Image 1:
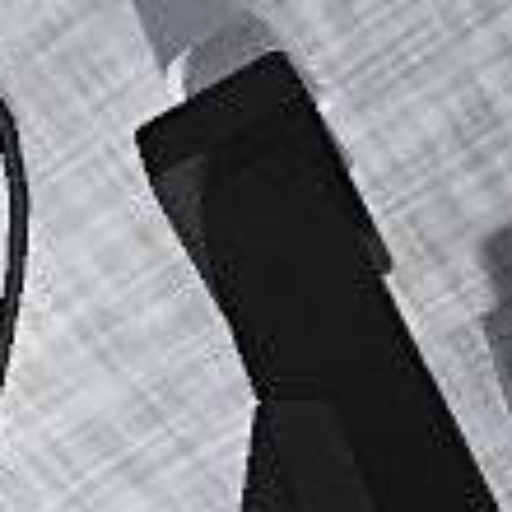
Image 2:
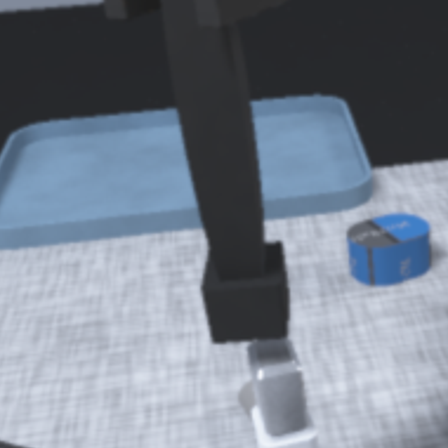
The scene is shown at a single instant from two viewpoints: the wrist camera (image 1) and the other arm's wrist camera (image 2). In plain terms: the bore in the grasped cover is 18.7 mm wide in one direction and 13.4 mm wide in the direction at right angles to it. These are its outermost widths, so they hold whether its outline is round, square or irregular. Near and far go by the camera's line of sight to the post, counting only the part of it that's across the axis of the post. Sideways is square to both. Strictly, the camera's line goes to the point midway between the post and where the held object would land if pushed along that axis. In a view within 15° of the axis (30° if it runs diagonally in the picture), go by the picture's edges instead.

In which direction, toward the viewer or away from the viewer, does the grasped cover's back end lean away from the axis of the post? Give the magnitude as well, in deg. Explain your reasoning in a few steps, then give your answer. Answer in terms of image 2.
If it were straight, the grasped cover would be seen about 61° from end-on
It's seen about 61° from end-on
Its back end leans 61 - 61 = 0°
Answer: 0°

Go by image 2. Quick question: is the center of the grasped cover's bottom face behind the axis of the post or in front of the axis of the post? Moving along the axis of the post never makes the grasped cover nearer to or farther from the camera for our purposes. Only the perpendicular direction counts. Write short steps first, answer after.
Image 2: leading end at [252, 317], post at [272, 351]
Image 1: leading end at [249, 173], post at [281, 156]
Let g be the gap along the axis, d the offset away from image 2's camera, and s the offset to the right in image 2
s ≈ -3.7 mm
In image 2 it looks 9.6 mm out along the axis: 0.86 g + 0.52 d = 9.6
In image 1 it looks -0.1 mm out along the axis: 0.43 g - 0.9 d - 0.11 s = -0.1
Solving: g = 8.4 mm, d = 4.6 mm
Answer: Behind

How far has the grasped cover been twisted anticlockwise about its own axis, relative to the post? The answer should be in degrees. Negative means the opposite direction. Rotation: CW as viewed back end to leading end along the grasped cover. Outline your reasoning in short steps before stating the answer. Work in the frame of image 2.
Across its leading end, its midline runs from [215, 320] to [289, 314]
Matched to the post, that would run from [215, 324] to [289, 310]
So it's rolled about 12° clockwise
Answer: -12
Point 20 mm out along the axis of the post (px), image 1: [315, 222]
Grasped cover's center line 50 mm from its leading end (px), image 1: [344, 377]
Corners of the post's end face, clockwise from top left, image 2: [251, 341], [283, 335], [294, 361], [260, 368]
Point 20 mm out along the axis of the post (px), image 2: [261, 284]
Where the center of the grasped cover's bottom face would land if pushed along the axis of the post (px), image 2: [257, 344]
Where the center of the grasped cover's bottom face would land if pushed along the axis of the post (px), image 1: [236, 146]

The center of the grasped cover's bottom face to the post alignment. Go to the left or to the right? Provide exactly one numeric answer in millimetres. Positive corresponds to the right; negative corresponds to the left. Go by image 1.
4.3

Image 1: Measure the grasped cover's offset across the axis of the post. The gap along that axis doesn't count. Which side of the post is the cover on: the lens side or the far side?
the lens side

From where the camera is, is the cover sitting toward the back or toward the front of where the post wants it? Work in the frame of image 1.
front
